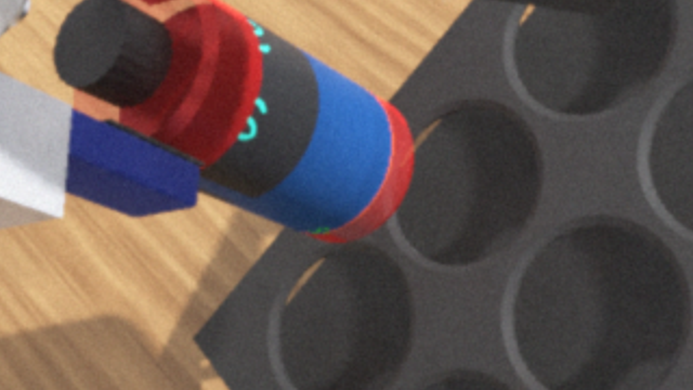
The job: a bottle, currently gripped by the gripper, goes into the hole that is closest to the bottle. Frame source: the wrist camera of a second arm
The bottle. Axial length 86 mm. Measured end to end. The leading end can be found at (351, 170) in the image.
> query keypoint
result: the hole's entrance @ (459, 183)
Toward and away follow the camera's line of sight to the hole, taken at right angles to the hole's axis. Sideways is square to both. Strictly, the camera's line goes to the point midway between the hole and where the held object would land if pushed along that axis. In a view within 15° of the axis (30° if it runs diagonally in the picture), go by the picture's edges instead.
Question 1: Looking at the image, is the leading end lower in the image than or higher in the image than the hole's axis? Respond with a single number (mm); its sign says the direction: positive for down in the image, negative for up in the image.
9.3

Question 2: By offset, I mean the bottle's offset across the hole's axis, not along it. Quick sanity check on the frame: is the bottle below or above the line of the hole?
Below

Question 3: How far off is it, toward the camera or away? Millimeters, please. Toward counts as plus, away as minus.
-13.6 mm

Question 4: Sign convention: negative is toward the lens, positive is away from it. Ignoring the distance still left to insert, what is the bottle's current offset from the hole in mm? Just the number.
13.6

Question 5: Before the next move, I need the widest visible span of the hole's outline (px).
164 px

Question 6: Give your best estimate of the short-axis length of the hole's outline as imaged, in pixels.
139 px

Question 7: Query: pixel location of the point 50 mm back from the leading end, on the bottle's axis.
(218, 103)

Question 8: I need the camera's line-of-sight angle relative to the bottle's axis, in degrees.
36.9°

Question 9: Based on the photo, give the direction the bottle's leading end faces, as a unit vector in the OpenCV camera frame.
[0.53, 0.29, 0.80]

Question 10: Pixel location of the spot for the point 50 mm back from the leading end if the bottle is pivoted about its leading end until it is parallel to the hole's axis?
(218, 103)

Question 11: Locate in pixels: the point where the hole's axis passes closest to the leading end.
(412, 157)

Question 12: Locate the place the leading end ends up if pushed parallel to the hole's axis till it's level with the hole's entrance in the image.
(402, 195)

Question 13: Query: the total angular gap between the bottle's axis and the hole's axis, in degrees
0.0°
